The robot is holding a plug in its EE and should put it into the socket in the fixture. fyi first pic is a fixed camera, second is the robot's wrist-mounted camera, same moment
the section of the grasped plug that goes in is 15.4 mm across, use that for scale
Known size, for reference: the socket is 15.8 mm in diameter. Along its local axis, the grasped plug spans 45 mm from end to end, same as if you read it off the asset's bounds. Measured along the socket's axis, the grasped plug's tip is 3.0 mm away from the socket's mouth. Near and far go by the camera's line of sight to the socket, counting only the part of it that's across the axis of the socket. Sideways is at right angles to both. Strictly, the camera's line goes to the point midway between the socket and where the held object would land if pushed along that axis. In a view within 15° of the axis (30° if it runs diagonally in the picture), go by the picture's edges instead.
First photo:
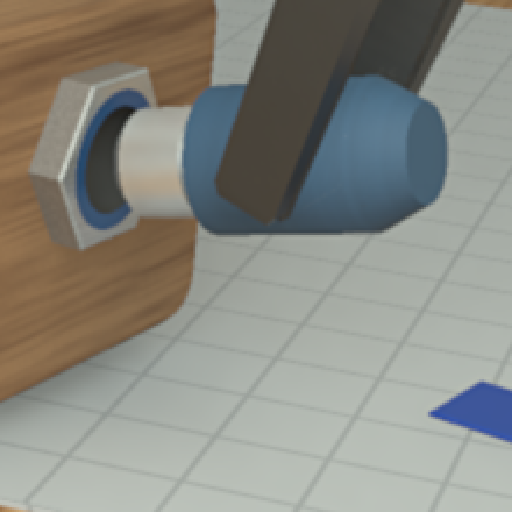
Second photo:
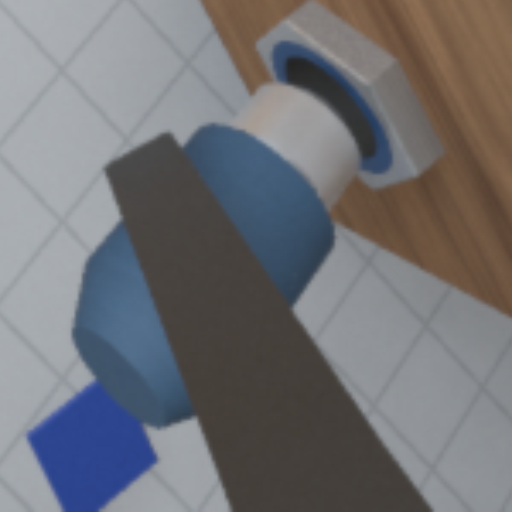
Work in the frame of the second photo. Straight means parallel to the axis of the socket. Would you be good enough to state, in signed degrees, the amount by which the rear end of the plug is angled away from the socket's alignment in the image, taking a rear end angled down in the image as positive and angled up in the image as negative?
+10°
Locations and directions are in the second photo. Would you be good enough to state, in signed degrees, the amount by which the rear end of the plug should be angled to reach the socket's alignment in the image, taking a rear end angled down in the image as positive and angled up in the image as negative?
-10°
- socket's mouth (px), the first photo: (116, 160)
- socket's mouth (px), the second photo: (328, 106)
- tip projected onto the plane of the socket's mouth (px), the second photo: (329, 106)
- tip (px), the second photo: (314, 119)
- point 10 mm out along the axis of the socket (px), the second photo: (277, 148)
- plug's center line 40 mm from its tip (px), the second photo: (142, 344)
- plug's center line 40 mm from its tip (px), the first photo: (393, 154)
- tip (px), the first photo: (133, 164)
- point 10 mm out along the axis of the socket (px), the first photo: (175, 175)
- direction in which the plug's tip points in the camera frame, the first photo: [-0.83, -0.05, 0.56]
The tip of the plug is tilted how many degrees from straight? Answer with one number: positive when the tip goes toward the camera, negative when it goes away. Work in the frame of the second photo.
-10°
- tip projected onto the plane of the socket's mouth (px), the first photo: (116, 159)
